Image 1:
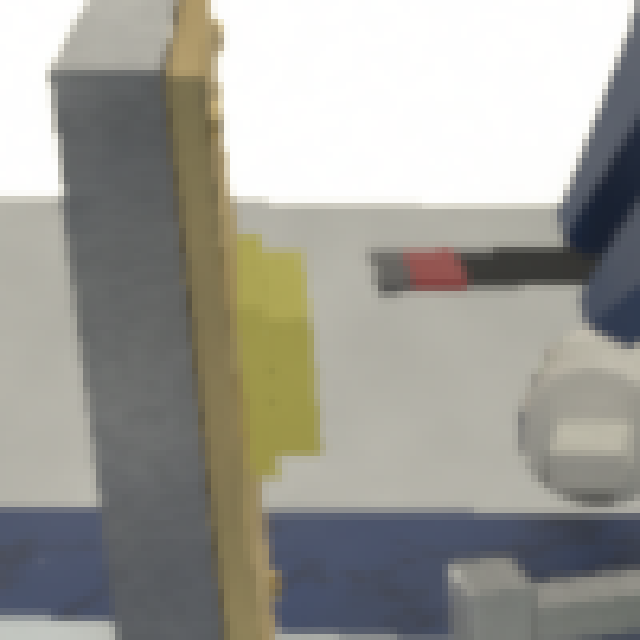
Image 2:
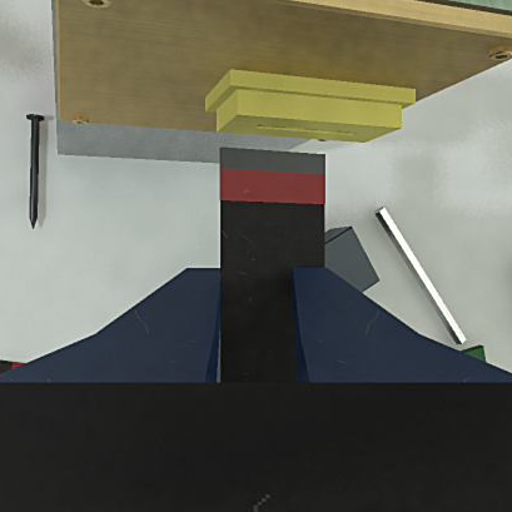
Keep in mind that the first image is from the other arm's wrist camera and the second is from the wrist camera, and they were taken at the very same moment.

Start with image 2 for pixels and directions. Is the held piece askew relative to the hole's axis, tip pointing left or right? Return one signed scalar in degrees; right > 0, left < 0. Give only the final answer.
0.0
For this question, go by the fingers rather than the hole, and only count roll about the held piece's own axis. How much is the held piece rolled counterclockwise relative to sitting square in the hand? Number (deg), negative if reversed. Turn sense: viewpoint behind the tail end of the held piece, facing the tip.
-20.3
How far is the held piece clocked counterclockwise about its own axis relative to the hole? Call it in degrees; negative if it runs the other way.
-1.9
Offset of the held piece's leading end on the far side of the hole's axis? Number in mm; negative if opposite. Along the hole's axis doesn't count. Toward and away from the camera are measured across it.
-15.7
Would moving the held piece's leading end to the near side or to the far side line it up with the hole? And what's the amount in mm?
far side, 15.7 mm
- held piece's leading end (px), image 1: (373, 271)
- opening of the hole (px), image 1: (312, 347)
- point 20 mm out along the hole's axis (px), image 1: (476, 340)
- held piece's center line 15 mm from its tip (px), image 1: (502, 267)
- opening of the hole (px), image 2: (307, 130)
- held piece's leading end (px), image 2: (274, 151)
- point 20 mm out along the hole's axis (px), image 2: (307, 220)
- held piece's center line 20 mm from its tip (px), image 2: (274, 253)
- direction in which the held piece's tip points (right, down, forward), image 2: [0.00, -1.00, -0.01]
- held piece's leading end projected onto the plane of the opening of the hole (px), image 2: (274, 112)
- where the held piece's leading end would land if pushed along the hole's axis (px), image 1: (306, 273)
